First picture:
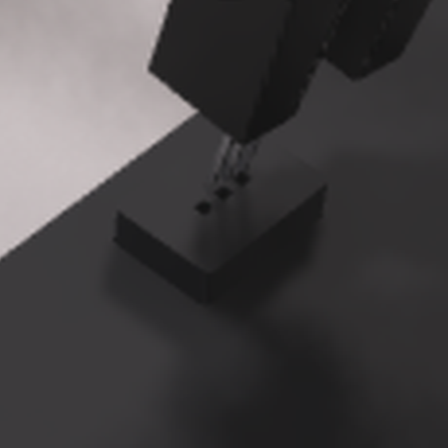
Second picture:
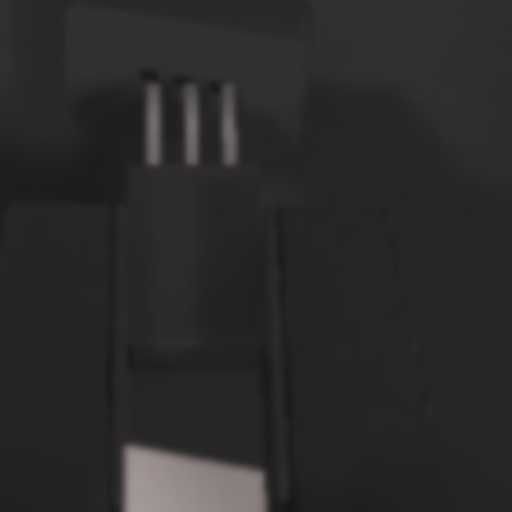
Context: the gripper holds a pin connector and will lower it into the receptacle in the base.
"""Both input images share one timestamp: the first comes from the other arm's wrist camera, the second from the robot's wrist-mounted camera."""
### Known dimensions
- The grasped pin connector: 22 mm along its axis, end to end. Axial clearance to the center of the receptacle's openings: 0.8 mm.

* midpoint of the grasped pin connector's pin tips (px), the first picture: [224, 178]
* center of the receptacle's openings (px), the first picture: [222, 193]
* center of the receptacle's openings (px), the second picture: [181, 83]
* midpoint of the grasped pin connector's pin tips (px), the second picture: [190, 87]
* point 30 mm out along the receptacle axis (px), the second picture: [75, 419]
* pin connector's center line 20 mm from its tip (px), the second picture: [195, 333]
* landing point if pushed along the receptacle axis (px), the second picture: [193, 79]
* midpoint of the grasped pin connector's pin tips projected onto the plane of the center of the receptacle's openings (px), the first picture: [223, 185]
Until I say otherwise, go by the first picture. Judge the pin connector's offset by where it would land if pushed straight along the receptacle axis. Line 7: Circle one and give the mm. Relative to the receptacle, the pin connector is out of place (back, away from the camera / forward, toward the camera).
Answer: Back, away from the camera, 1.0 mm
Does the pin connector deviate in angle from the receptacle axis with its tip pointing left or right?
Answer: left
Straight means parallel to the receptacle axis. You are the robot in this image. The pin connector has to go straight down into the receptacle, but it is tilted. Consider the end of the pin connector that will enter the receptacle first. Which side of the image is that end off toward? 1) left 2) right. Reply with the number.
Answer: 1
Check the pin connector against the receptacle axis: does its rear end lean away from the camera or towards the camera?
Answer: away
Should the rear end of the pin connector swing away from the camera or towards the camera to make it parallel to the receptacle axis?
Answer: towards
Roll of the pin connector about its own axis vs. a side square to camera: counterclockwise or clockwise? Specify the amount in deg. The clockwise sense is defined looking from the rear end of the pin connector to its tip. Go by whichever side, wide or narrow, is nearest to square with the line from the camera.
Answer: clockwise, 24°
